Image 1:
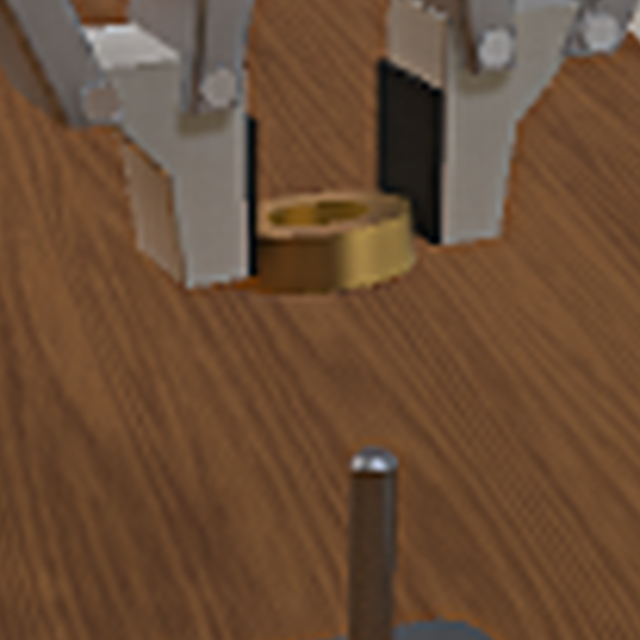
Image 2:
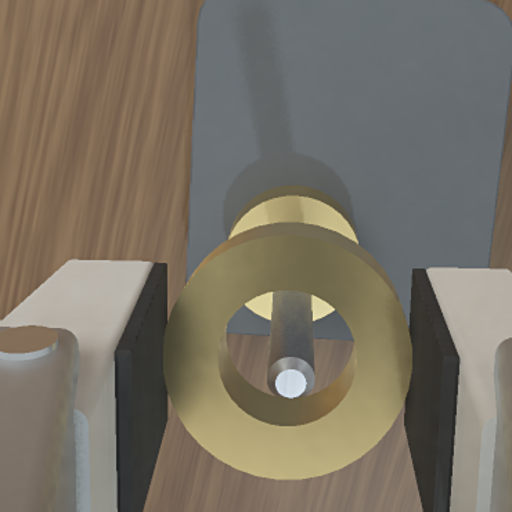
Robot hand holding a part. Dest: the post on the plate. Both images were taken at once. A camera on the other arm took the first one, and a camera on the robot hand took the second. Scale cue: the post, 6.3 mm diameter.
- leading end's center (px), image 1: (322, 271)
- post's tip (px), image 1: (374, 453)
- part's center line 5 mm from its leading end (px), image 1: (319, 232)
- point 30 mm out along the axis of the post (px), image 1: (377, 225)
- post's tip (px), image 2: (290, 383)
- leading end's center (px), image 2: (290, 335)
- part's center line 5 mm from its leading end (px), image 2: (288, 350)
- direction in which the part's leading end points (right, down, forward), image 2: [0.02, -0.08, 1.00]
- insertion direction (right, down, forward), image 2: [-0.01, -0.21, 0.98]
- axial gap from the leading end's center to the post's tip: 19.2 mm
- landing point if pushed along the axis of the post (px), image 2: (291, 269)
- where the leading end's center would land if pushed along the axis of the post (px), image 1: (321, 410)
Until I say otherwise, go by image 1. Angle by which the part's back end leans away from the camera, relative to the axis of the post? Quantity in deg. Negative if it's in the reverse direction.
6
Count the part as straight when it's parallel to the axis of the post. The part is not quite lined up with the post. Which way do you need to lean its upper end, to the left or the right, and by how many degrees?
To the right, 5°
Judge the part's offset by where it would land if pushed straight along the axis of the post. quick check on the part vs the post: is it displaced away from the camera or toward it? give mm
away from the camera, 14.0 mm
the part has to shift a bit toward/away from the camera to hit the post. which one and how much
toward, 14.0 mm
